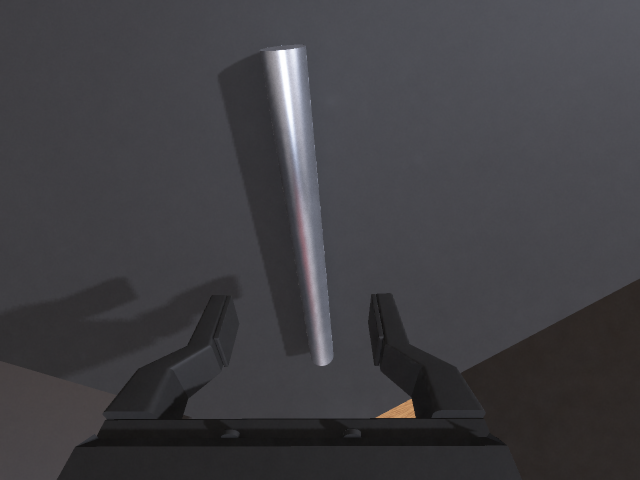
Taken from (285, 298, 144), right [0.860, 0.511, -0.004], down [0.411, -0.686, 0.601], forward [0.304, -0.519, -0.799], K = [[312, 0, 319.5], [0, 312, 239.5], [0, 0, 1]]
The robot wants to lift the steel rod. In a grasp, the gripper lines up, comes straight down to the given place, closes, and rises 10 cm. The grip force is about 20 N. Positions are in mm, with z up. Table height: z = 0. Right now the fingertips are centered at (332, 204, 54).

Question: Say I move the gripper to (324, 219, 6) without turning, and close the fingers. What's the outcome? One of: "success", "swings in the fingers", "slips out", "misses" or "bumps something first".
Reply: success
